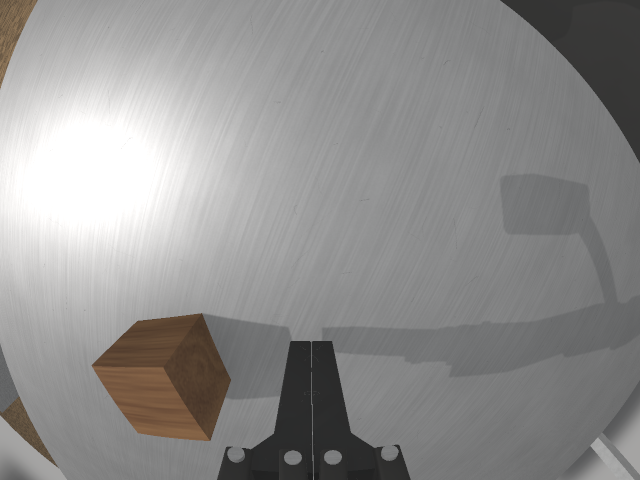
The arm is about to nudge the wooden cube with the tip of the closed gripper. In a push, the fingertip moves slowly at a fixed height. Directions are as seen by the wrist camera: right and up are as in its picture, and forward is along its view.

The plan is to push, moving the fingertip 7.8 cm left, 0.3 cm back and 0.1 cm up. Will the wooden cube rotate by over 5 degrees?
Yes

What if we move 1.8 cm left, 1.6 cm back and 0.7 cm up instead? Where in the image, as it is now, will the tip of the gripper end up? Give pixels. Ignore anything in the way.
(264, 353)

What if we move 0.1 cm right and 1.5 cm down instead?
(313, 381)
